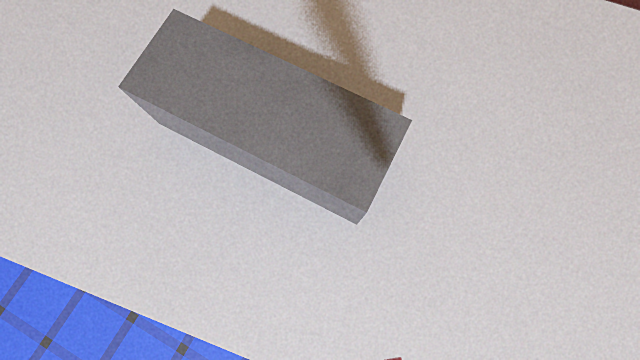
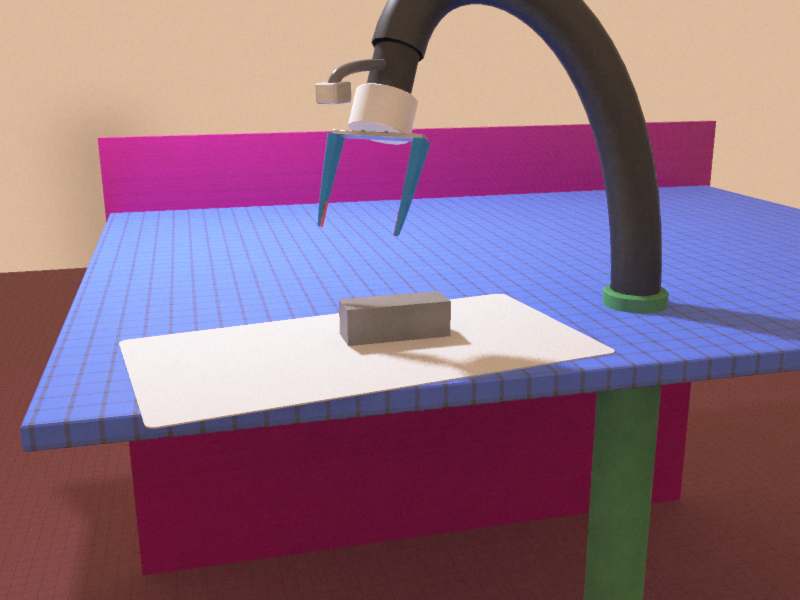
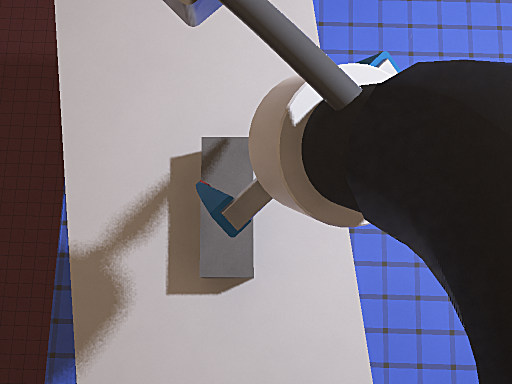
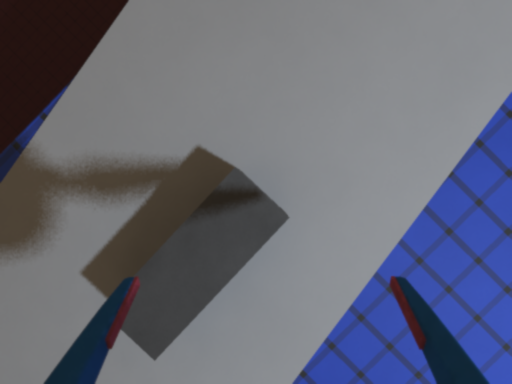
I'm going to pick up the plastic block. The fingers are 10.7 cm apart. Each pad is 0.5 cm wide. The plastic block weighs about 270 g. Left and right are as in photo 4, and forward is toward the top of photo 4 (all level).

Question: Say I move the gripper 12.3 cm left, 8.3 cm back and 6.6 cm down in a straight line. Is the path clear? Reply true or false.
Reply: true
